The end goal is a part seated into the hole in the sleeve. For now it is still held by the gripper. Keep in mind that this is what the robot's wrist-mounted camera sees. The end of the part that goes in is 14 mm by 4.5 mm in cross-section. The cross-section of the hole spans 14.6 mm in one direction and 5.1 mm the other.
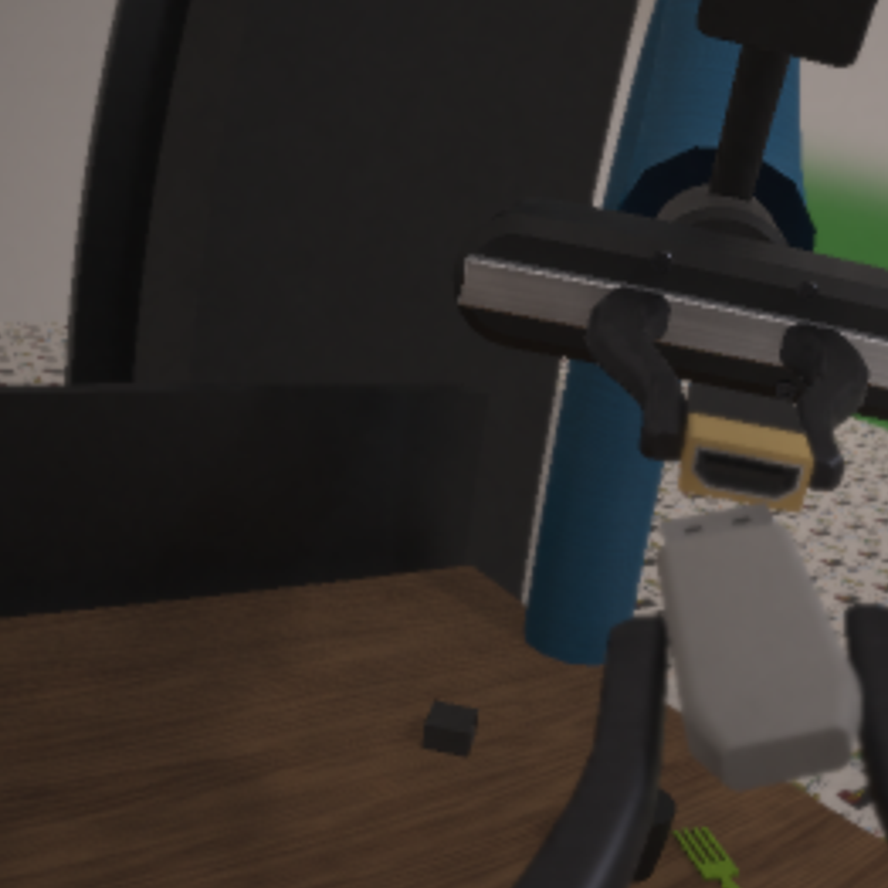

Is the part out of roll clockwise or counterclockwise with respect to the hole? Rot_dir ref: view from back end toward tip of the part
Counterclockwise
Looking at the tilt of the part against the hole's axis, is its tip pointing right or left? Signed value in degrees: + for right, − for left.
-6.0
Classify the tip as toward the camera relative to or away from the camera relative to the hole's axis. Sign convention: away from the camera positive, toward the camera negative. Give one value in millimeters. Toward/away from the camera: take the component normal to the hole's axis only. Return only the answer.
2
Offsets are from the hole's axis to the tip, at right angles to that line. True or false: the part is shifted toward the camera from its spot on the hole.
False
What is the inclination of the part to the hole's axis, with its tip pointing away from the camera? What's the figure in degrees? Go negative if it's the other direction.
-1.6
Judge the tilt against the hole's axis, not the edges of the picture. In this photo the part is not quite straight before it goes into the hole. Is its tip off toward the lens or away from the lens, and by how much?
Toward the lens, 1.6°
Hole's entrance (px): (746, 475)
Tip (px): (715, 525)
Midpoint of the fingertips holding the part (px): (756, 624)
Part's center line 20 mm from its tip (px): (738, 604)
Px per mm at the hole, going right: 7.1
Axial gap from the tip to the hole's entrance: 11 mm
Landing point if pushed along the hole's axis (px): (713, 492)
